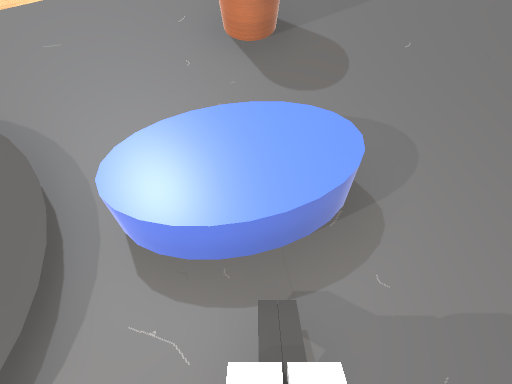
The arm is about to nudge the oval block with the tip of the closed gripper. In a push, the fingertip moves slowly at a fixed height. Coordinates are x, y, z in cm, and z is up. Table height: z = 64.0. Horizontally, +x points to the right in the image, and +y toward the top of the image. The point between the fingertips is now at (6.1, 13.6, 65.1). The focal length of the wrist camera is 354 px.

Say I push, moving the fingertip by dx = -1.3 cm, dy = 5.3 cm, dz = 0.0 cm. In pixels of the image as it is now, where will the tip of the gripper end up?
(250, 216)

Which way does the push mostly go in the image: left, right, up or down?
up

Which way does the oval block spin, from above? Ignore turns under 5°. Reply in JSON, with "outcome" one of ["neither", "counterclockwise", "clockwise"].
{"outcome": "neither"}
